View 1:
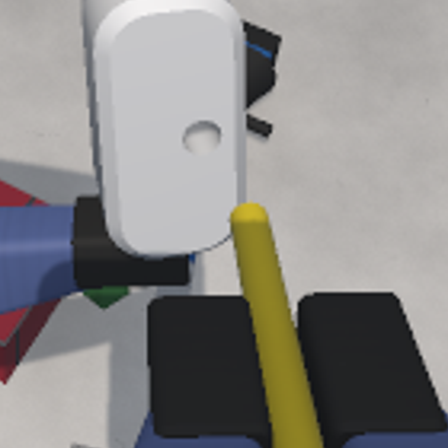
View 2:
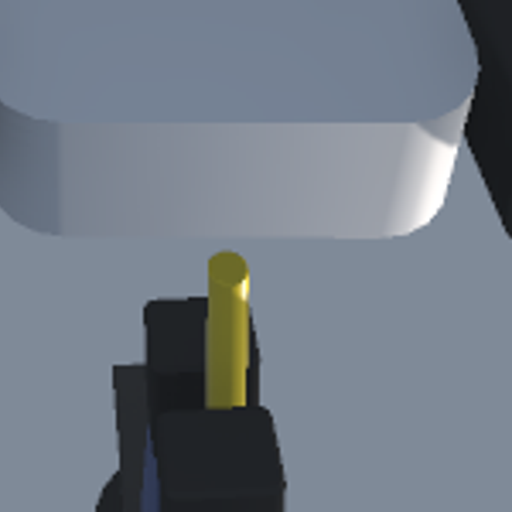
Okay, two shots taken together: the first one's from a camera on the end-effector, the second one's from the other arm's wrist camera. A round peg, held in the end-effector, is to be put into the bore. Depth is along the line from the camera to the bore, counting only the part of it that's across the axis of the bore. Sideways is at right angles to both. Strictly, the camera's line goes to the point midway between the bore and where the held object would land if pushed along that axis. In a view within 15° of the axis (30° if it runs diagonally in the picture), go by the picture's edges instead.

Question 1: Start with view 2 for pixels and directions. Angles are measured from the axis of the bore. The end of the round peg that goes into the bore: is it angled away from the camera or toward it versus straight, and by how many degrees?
Away from the camera, 7.1°

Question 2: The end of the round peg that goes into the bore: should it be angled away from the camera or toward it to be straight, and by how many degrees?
Toward the camera, 7.1°

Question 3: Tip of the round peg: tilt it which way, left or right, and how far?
4.0° to the right

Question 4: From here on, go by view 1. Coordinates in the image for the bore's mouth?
(202, 137)

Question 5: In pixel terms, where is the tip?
(248, 218)

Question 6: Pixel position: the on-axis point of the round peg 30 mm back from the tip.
(291, 426)

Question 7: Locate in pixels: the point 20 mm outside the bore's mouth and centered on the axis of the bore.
(240, 230)

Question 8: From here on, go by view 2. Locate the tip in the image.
(228, 267)

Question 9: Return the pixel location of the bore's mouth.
(200, 115)

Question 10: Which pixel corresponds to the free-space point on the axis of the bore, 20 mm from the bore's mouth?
(188, 245)

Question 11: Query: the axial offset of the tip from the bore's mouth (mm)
23.7 mm

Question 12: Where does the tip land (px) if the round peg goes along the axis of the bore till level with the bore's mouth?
(246, 115)

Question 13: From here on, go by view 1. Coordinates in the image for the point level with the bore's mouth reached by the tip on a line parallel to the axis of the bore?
(201, 109)
